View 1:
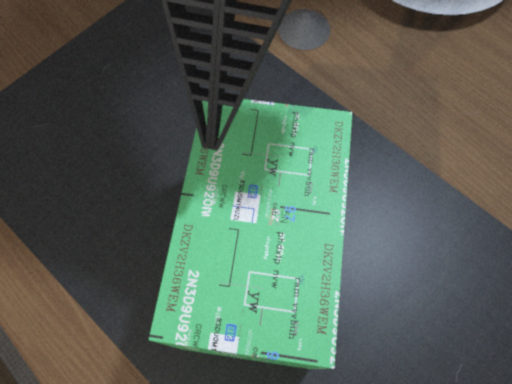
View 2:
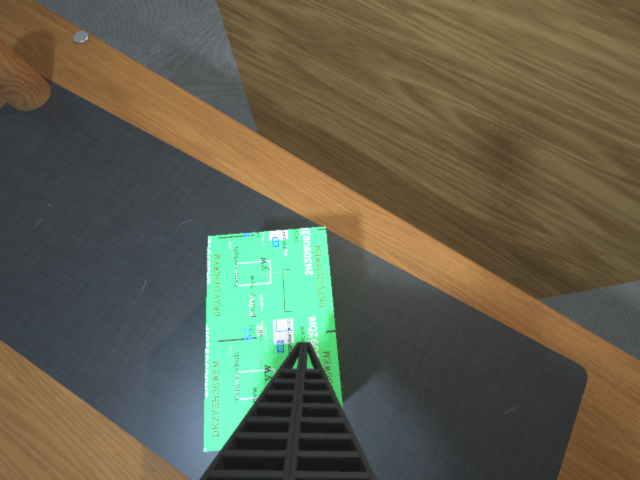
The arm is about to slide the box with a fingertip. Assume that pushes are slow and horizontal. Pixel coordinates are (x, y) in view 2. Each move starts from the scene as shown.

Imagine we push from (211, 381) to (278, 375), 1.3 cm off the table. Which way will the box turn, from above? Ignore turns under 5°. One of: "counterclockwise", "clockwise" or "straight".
counterclockwise

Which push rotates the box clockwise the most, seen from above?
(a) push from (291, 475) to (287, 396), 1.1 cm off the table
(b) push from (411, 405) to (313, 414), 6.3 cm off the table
(b)
